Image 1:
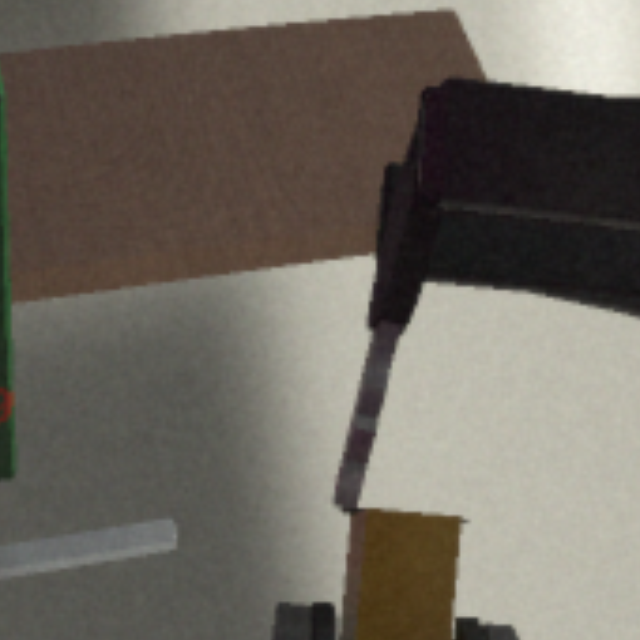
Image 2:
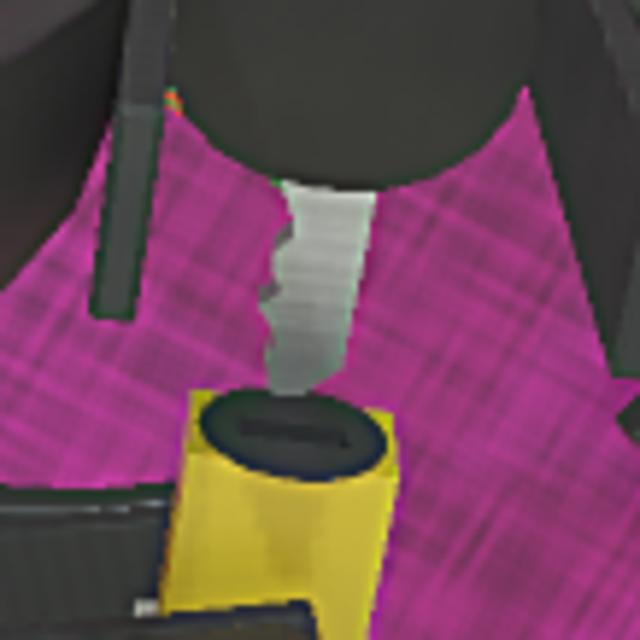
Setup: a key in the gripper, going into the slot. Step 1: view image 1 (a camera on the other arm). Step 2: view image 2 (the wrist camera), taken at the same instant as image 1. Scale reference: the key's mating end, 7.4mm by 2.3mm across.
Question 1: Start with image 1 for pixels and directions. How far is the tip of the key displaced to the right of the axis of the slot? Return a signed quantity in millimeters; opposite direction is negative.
-6
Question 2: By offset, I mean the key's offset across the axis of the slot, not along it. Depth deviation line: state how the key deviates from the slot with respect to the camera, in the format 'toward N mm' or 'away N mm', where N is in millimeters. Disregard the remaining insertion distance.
toward 1 mm
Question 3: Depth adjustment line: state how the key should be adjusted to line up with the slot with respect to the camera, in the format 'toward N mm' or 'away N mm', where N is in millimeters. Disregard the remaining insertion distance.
away 1 mm
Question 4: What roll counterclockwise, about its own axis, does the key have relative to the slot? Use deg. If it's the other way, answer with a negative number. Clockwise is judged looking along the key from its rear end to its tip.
0
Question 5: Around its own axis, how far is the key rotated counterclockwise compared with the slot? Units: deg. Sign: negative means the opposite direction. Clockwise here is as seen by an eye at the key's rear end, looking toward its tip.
0
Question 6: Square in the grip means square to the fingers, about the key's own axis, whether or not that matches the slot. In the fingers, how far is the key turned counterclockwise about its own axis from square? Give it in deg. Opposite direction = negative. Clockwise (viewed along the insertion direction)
0
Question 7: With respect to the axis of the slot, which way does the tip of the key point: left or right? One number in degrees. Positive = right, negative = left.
-8
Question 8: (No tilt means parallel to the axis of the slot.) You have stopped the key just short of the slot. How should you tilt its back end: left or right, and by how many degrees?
Left, 8°
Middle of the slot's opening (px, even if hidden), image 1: (404, 516)
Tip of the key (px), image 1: (344, 507)
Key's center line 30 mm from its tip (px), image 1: (411, 224)
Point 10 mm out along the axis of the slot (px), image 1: (412, 418)
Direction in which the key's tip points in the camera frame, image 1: [-0.24, 0.96, -0.17]
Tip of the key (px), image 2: (284, 385)
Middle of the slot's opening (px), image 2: (293, 432)
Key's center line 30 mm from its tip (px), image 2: (348, 34)
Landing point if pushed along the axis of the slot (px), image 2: (283, 389)
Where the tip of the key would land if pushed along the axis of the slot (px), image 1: (344, 510)
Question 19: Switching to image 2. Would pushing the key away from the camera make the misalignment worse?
Yes
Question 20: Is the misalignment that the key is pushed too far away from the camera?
Yes
